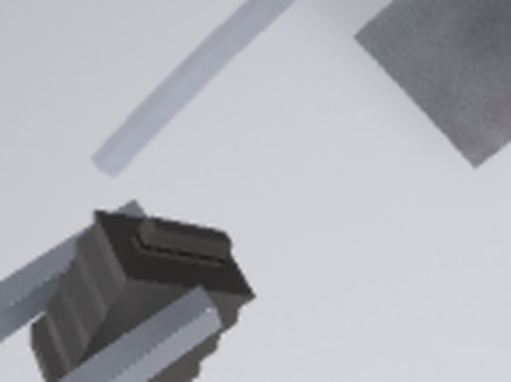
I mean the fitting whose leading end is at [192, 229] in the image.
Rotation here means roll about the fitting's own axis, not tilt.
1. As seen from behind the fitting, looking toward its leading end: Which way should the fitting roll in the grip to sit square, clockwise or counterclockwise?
clockwise
